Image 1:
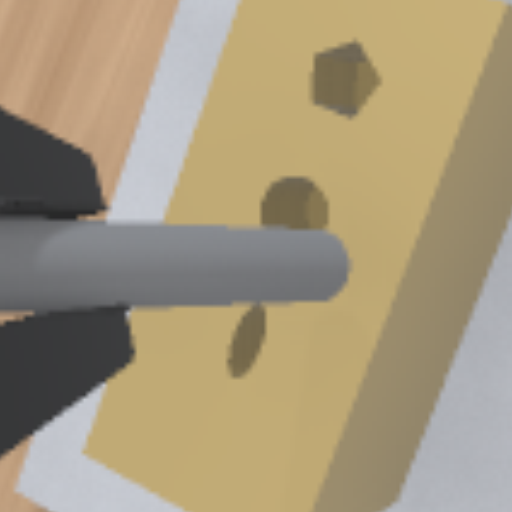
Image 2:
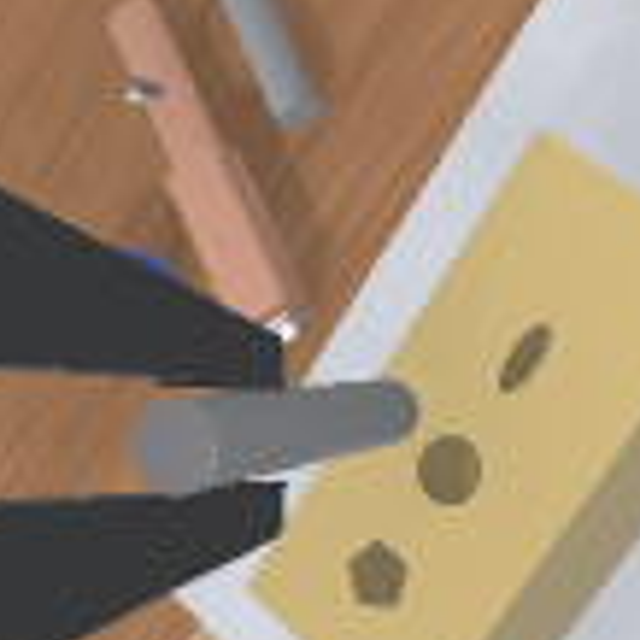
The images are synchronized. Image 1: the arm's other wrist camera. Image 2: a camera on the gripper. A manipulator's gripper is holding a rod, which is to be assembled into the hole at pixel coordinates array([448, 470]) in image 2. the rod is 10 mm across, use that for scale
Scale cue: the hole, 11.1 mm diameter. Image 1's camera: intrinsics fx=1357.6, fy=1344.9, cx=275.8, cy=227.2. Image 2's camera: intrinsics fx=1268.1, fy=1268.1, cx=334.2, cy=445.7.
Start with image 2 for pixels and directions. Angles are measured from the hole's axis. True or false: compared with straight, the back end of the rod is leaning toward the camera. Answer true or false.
true

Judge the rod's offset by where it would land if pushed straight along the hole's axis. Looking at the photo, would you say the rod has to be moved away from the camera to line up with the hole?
No

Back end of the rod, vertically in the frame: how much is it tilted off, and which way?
5°, down

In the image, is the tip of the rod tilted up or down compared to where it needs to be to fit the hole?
up

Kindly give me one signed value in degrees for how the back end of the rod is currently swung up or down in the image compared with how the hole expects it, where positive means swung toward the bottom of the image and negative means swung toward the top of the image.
+5°

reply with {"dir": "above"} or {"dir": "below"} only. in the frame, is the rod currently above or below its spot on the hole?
{"dir": "above"}

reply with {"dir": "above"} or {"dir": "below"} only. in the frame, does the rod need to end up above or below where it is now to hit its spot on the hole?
{"dir": "below"}
